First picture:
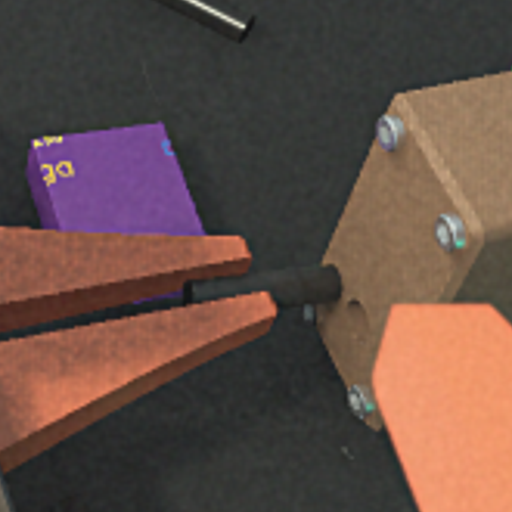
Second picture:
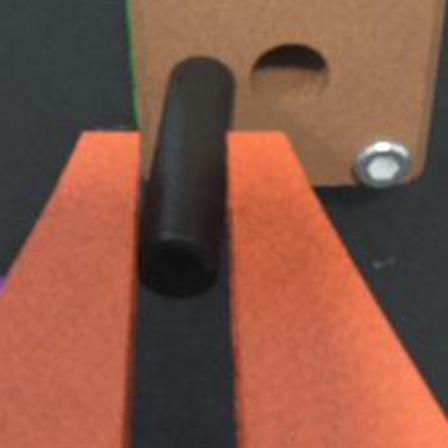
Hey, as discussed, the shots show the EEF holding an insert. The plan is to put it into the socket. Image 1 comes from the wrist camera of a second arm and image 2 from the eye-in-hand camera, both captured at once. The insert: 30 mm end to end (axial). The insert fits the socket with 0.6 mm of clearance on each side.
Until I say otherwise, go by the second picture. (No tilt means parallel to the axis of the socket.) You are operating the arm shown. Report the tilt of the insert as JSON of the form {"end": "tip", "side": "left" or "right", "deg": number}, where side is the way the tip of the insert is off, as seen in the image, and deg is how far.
{"end": "tip", "side": "right", "deg": 5}

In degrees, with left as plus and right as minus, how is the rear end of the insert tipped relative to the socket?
+5°

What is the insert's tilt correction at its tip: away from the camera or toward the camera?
The tip needs 3° toward the camera.

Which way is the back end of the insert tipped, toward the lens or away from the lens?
Toward the lens

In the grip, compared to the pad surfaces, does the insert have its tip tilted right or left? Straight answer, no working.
right
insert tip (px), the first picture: (333, 283)
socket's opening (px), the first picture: (357, 321)
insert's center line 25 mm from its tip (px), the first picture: (211, 296)
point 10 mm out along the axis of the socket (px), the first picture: (309, 331)
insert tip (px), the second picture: (201, 85)
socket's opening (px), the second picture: (289, 76)
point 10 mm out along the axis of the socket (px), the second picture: (297, 132)
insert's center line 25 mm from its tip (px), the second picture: (180, 234)
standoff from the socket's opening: 0.5 mm
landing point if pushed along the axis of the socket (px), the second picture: (201, 82)
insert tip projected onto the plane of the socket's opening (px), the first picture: (335, 282)

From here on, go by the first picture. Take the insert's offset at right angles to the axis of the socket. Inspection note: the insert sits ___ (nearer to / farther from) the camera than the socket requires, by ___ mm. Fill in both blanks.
Farther from, 5.2 mm
